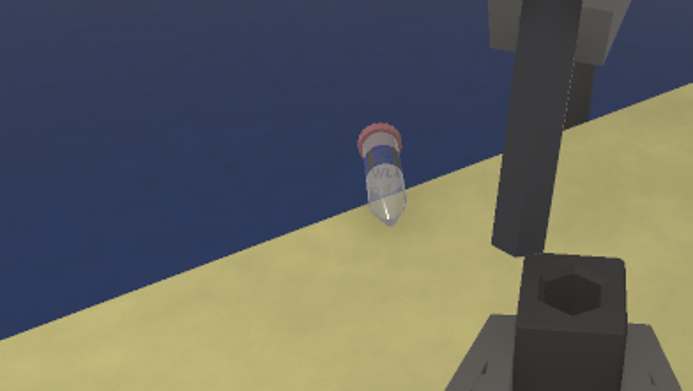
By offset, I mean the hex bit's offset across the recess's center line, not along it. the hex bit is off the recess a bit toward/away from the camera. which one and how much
away, 7.8 mm
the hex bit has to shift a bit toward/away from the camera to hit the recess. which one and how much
toward, 7.8 mm
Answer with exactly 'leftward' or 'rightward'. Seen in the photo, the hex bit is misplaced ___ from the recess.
leftward
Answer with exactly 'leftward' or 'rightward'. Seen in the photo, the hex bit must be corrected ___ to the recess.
rightward
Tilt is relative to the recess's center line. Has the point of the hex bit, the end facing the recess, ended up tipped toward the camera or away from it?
Toward the camera
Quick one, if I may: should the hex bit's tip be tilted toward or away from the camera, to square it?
Away
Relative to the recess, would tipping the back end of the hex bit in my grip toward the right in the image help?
No
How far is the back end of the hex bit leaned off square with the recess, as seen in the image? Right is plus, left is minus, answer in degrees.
4°
